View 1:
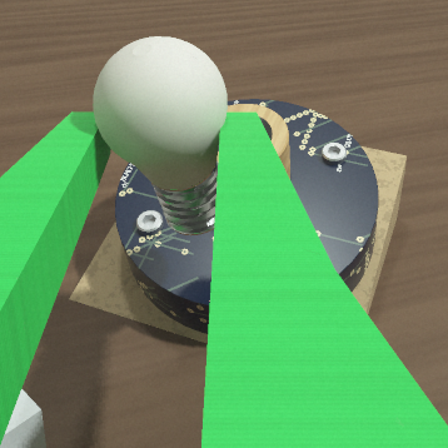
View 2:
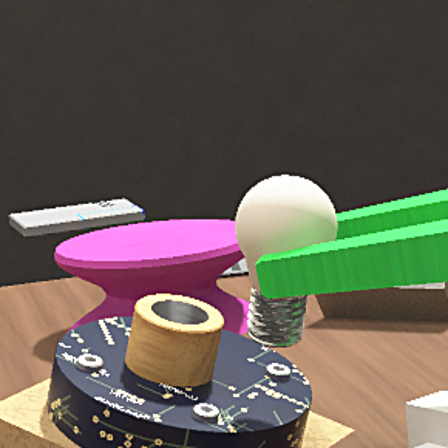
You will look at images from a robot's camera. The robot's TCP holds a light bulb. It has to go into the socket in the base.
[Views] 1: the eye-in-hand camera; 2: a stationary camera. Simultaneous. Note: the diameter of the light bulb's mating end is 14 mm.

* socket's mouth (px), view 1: [241, 135]
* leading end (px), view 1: [198, 211]
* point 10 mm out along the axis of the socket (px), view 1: [238, 104]
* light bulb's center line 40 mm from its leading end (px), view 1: [144, 55]
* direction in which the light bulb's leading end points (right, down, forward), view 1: [0.20, 0.76, 0.62]
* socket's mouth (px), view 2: [180, 312]
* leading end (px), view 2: [274, 334]
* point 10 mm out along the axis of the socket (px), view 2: [187, 275]
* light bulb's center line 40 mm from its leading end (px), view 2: [290, 185]
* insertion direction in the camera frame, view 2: [-0.22, 0.91, 0.35]
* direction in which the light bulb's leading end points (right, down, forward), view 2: [-0.12, 0.88, 0.46]
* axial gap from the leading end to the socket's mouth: 3.8 mm
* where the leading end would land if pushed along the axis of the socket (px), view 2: [271, 348]
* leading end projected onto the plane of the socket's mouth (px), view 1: [200, 222]
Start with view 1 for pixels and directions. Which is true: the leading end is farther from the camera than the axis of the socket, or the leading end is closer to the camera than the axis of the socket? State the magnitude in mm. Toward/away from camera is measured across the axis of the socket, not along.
closer, 23.3 mm
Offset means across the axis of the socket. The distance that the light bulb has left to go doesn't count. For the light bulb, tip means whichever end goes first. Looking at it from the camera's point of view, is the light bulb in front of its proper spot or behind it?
front
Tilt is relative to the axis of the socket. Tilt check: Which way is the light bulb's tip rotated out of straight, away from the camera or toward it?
The tip is rotated 6° toward the camera.
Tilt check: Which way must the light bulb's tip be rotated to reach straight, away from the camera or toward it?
The tip must be rotated 6° away from the camera.
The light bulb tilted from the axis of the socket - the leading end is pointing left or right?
right
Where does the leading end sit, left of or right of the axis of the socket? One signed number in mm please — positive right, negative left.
-11.9
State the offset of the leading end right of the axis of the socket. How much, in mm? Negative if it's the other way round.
-11.9
